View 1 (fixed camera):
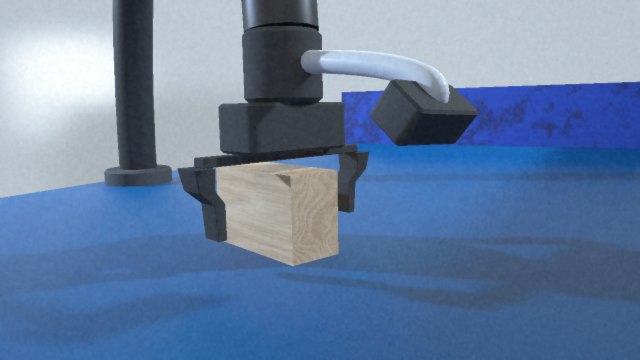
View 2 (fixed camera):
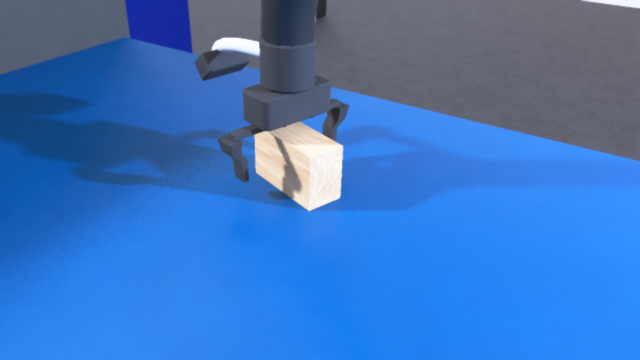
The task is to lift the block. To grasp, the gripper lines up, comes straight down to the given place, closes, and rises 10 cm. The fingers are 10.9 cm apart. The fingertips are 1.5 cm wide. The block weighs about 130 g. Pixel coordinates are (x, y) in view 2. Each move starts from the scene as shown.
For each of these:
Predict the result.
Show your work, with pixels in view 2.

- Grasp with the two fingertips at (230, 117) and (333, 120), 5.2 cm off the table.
Way in: clear.
The fingers overlap it by 0.6 cm from their tips.
They meet a corner or a slope.
That's too steep for friction to hold.
Answer: It slips out as the fingers close.

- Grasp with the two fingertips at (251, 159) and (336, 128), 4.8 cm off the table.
Way in: clear.
The fingers overlap it by 1.0 cm from their tips.
Width at the pads: 3.9 cm
Once gripped, the pads press on it head-on.
Weight: about 130 g
Center of mass: (296, 160), 0.1 cm horizontally from the middle of where it's gripped
The pads can hold that.
Answer: It's held firmly, and lifts cleanly.

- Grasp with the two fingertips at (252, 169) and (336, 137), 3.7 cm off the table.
Way in: clear.
The fingers overlap it by 2.1 cm from their tips.
Width at the pads: 3.9 cm
Once gripped, the pads press on it head-on.
Weight: about 130 g
Center of mass: (296, 160), 0.1 cm horizontally from the middle of where it's gripped
The pads can hold that.
Answer: It's held firmly, and lifts cleanly.
